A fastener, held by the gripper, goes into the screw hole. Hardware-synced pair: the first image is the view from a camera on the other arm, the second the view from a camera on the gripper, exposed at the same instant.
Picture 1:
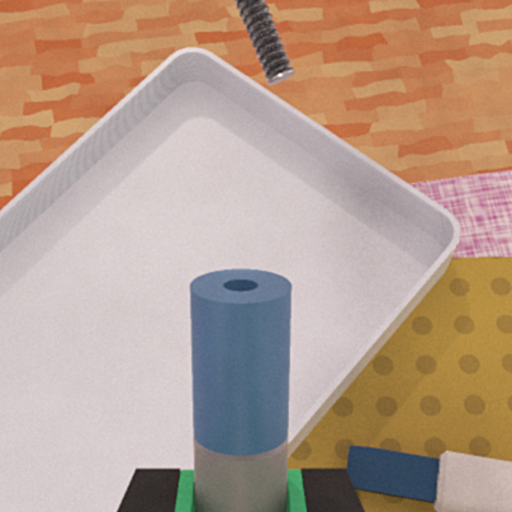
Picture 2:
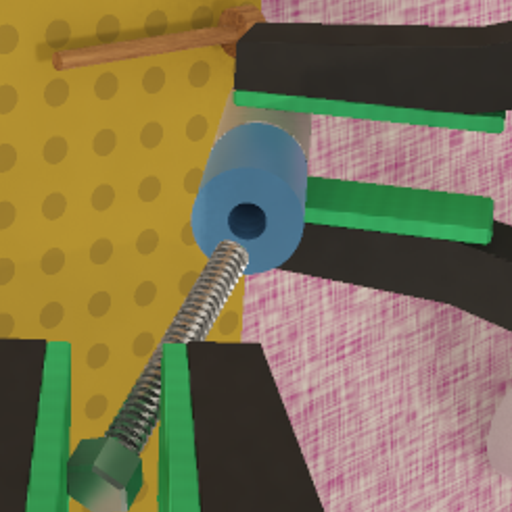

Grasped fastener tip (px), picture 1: (281, 79)
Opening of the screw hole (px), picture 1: (240, 285)
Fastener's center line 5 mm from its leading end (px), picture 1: (261, 29)
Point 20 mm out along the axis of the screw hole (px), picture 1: (240, 89)
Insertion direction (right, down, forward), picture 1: [0.00, 0.92, 0.40]
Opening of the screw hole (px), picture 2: (247, 221)
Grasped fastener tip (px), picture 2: (233, 253)
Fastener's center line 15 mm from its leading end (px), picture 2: (159, 379)
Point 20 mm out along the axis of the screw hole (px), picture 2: (232, 295)
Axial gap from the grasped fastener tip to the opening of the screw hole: 20.9 mm
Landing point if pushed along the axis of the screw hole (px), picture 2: (248, 181)
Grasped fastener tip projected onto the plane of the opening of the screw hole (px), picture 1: (278, 284)

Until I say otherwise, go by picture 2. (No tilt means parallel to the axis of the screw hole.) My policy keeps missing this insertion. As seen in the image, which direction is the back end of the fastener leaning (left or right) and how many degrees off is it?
Left, 13.2 degrees

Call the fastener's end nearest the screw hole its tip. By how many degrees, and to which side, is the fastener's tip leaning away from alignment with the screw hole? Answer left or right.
13.2 degrees, right

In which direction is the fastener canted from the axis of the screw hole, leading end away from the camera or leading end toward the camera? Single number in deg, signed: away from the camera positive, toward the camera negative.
-25.5

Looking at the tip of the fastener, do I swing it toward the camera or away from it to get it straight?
Away

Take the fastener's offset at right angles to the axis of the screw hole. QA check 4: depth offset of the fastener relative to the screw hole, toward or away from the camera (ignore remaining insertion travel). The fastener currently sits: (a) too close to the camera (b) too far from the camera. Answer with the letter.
a
